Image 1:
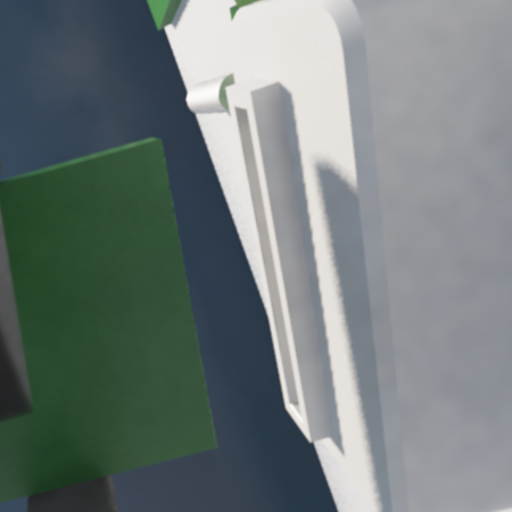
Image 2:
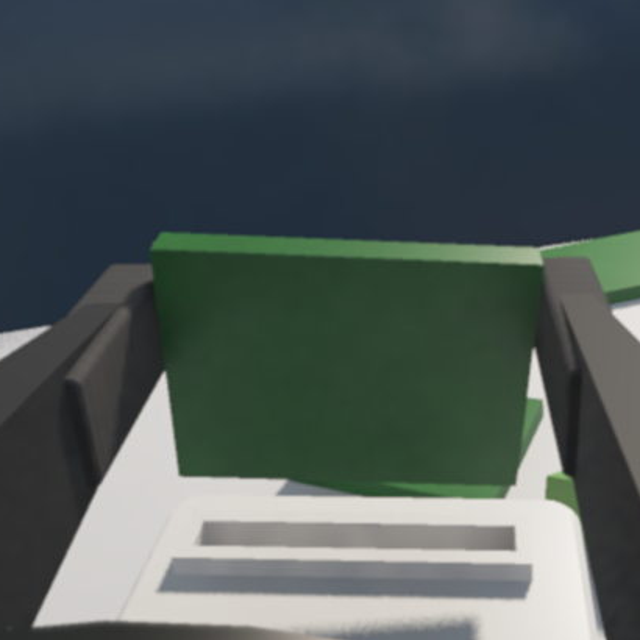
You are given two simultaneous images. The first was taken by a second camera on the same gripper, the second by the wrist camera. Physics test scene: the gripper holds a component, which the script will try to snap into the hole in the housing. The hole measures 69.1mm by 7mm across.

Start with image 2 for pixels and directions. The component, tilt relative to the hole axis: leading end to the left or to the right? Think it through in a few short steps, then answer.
Leading end at [350, 471]
50 mm back along its center line: [350, 260]
If it were straight, that would be at [334, 251]
The difference has a component of 15.1 px to the right
At about 5.56 px/mm, that's 15.1 / 5.56 = 2.7 mm
Its rear end leans asin(2.7 / 50) = 3° that way, so its leading end points to the left
=> left

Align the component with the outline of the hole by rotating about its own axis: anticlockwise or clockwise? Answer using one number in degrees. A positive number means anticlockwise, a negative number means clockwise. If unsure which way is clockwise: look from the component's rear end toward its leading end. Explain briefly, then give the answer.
Across its leading end, its midline runs from [183, 466] to [514, 475]
Matched to the hole, that would run from [185, 459] to [515, 482]
So it's rolled about 3° anticlockwise
=> -3

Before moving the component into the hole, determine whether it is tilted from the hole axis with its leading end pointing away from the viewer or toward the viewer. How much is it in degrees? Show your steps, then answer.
If it were straight, the component would be seen about 51° from end-on
It's seen about 46° from end-on
Its rear end leans 51 - 46 = 5° toward the viewer, so its leading end points away from the viewer
=> away, 5 degrees

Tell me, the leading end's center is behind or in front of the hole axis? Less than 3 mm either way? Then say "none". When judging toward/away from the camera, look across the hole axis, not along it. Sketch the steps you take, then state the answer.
Image 2: leading end at [350, 471], hole at [355, 535]
Image 1: leading end at [187, 304], hole at [271, 278]
Let g be the gap along the axis, d the offset away from image 2's camera, and s the offset to the right in image 2
s ≈ 0.0 mm
In image 2 it looks 12.6 mm out along the axis: 0.73 g + 0.69 d = 12.6
In image 1 it looks 16.9 mm out along the axis: 0.97 g + 0.24 d - 0.06 s = 16.9
Solving: g = 17.5 mm, d = -0.2 mm
=> none
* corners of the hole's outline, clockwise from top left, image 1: [234, 107], [246, 110], [302, 421], [289, 404]
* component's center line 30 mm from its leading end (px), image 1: [49, 341]
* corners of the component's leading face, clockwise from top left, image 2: [187, 455], [513, 464], [516, 487], [178, 477]
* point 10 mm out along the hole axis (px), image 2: [352, 499]
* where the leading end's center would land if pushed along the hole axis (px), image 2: [355, 536]
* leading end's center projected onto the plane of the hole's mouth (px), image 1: [271, 278]
